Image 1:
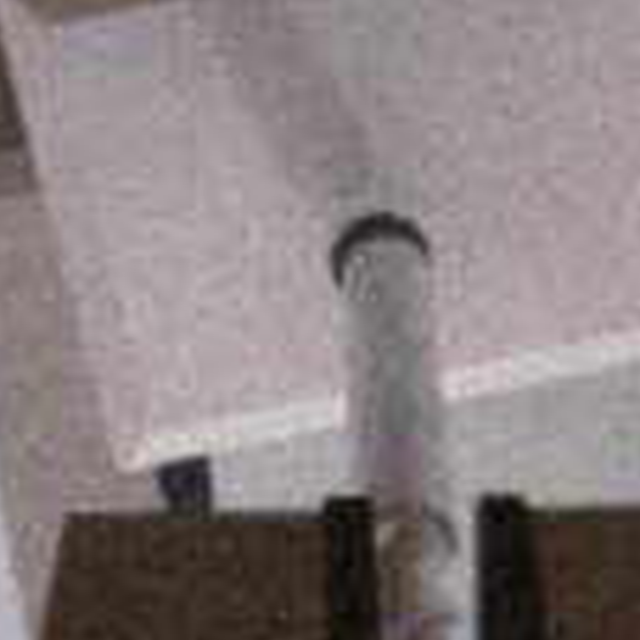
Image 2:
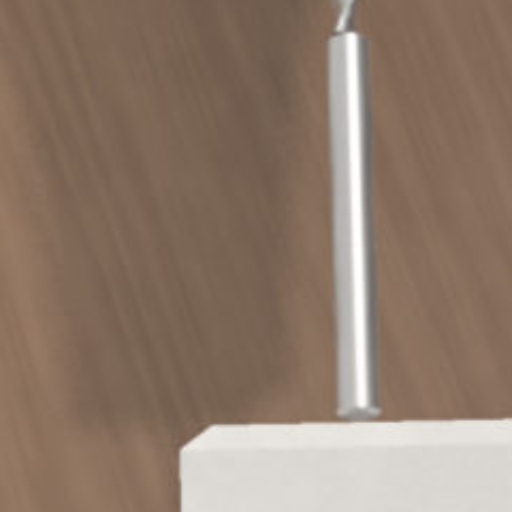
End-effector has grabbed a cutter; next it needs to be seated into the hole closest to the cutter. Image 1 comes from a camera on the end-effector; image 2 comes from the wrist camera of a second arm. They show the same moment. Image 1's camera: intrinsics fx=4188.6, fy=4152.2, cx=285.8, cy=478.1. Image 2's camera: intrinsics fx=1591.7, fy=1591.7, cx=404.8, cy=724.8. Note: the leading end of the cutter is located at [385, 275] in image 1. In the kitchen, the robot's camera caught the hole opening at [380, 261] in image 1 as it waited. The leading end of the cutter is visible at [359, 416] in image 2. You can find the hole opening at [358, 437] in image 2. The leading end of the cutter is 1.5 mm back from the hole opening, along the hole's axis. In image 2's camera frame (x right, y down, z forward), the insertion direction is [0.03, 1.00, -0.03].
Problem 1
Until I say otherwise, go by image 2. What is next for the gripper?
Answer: It's lined up and straight, so guide it straight in.
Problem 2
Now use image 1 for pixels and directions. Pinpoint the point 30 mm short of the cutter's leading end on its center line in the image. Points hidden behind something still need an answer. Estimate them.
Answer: [410, 588]
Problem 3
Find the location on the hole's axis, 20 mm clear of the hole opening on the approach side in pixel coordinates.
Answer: [395, 450]
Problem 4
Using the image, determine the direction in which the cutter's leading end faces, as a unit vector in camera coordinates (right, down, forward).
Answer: [0.00, -0.37, 0.93]
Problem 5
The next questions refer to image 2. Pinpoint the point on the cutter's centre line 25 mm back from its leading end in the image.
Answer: [349, 72]
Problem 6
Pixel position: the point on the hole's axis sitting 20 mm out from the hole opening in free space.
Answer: [350, 162]
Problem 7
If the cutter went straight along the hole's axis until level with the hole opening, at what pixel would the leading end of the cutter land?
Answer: [359, 437]
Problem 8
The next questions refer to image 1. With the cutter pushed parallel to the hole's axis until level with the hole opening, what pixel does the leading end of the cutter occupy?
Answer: [384, 262]
